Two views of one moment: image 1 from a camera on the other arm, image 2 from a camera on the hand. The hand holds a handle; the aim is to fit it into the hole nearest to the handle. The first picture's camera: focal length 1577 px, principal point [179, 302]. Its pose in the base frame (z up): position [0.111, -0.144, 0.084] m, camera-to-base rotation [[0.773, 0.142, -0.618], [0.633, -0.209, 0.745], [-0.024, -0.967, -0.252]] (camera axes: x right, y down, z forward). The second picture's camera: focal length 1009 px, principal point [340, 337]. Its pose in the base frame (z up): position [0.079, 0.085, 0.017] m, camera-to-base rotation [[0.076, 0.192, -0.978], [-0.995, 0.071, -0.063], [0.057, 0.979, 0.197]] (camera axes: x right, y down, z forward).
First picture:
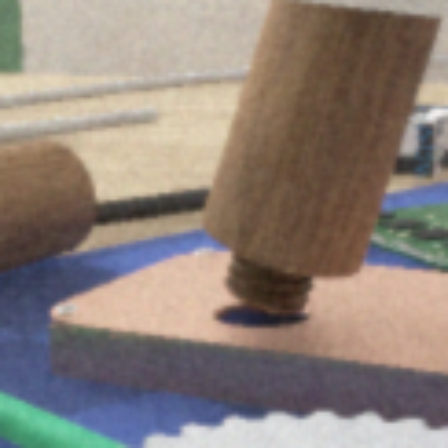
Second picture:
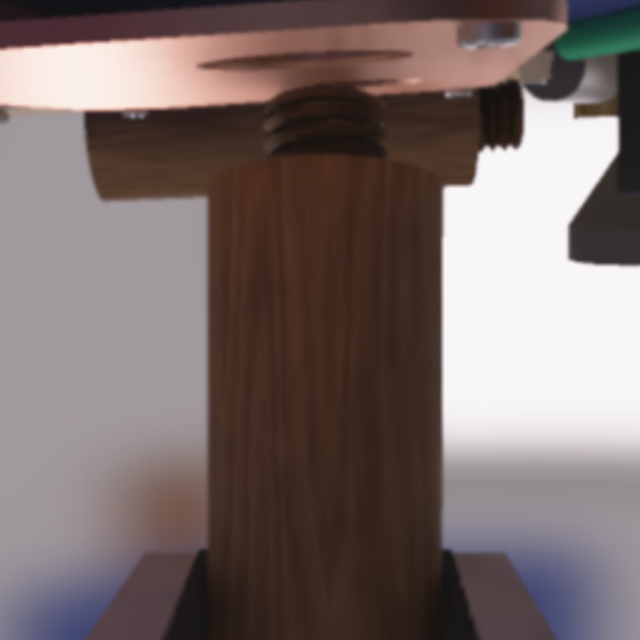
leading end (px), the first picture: [264, 296]
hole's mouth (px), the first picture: [261, 314]
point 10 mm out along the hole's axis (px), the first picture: [261, 260]
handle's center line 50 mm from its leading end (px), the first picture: [348, 32]
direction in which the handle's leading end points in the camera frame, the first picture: [-0.26, 0.89, 0.37]
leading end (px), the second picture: [325, 106]
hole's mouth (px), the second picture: [351, 84]
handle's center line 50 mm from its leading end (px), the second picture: [325, 504]
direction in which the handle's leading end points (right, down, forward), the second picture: [0.00, -0.99, 0.12]
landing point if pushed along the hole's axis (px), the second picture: [324, 86]
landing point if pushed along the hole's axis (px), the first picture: [264, 309]
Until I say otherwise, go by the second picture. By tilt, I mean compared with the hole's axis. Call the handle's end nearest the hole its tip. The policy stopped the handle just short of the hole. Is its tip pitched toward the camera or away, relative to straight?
Its tip is pitched away from the camera.
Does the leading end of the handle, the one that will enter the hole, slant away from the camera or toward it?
away
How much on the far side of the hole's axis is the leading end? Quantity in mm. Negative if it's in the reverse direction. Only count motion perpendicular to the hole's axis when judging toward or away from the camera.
+1.6
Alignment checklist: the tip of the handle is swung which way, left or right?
right
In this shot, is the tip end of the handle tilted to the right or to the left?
It's tilted to the right.
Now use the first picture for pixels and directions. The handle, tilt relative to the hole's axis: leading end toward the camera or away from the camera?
away
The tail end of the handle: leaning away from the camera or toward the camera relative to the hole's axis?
toward
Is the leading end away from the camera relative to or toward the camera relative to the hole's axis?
away
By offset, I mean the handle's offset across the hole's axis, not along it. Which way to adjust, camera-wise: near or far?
Near.
